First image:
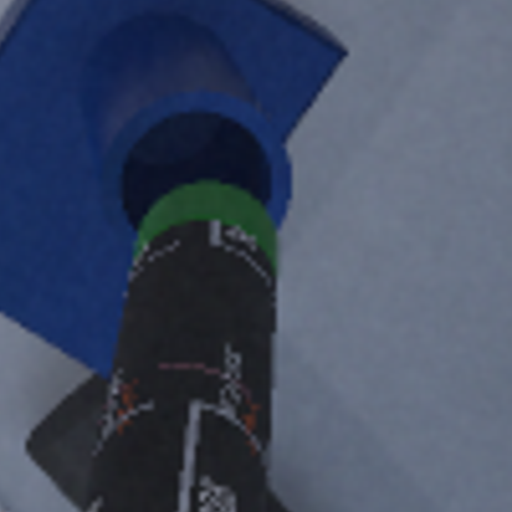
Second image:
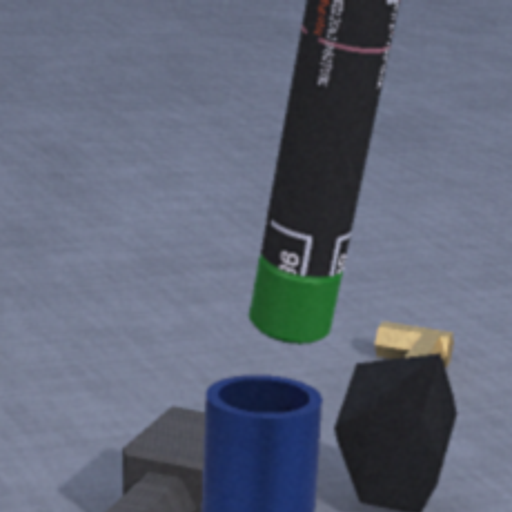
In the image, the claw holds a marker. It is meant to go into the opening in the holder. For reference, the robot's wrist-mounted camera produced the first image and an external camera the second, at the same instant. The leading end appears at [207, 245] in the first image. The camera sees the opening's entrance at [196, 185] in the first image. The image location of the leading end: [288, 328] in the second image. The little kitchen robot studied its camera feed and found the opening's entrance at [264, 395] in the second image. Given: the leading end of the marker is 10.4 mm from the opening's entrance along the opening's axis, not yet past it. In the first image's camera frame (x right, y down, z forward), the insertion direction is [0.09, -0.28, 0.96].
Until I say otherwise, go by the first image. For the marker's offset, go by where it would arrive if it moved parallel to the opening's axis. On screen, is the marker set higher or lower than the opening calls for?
lower

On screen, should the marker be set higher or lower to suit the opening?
higher

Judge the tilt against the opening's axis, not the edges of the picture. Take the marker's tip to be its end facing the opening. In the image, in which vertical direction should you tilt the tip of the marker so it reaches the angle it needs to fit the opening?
Down

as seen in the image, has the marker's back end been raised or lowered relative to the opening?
it's been lowered.

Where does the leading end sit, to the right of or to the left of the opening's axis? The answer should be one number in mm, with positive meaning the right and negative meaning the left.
0.3

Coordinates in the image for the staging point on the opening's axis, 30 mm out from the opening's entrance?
[226, 261]

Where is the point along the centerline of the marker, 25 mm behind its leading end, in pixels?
[195, 349]

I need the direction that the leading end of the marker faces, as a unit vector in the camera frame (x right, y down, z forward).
[0.20, -0.38, 0.90]

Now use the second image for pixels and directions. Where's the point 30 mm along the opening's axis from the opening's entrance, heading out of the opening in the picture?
[273, 196]

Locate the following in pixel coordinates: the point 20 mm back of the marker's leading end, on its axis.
[313, 200]

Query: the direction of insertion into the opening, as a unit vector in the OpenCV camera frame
[-0.09, 0.90, 0.43]

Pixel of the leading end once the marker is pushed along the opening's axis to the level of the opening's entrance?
[285, 395]

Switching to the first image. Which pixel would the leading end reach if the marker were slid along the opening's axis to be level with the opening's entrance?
[198, 219]

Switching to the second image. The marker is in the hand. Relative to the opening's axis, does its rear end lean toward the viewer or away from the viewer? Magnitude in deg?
6 deg toward

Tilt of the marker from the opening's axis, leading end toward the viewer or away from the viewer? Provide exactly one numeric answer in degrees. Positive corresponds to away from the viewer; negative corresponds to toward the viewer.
6
